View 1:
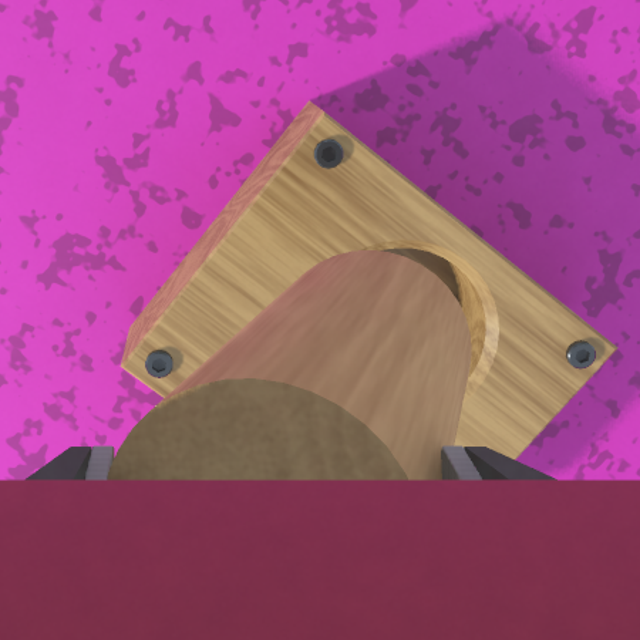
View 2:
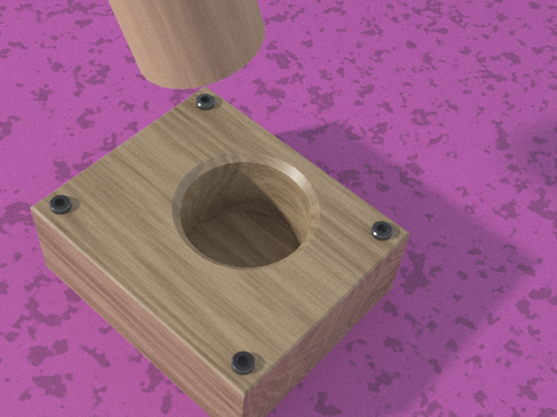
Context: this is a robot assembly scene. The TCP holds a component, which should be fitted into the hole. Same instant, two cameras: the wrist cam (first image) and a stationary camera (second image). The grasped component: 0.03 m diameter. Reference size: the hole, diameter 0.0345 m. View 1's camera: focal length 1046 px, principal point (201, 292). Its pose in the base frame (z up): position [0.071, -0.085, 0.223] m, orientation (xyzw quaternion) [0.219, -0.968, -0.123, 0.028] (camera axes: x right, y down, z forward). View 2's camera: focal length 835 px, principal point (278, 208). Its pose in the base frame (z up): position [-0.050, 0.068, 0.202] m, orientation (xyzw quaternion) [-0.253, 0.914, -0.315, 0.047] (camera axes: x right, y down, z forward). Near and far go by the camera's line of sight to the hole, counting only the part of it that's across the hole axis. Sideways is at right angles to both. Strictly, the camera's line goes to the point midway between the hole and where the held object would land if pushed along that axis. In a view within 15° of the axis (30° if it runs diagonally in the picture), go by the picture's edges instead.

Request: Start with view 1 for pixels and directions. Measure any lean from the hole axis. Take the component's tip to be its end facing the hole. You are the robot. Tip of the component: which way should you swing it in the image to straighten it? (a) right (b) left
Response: b
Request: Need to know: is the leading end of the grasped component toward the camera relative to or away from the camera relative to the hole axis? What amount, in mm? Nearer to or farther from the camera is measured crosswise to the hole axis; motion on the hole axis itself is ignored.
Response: 17 mm toward
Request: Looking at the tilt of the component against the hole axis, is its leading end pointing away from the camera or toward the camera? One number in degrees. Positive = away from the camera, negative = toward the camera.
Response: 11.2
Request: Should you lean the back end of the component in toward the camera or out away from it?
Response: away
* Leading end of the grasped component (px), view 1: (369, 347)
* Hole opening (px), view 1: (400, 336)
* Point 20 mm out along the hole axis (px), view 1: (421, 369)
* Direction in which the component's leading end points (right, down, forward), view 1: [0.30, -0.20, 0.93]
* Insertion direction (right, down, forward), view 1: [0.00, -0.25, 0.97]
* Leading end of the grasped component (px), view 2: (200, 43)
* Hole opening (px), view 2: (246, 207)
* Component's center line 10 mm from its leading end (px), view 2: (187, 7)
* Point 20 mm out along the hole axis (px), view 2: (249, 158)
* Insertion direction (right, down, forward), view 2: [-0.07, 0.60, 0.80]
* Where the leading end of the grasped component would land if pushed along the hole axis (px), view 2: (201, 168)
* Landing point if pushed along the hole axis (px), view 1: (333, 278)
